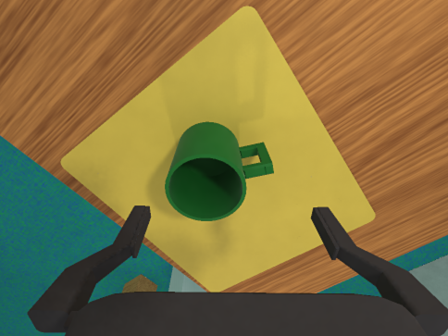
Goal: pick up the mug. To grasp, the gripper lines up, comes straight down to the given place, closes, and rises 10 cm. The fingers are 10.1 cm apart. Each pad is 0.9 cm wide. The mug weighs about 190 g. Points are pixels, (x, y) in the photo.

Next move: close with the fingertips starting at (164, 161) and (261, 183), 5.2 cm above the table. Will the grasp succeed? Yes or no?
Yes
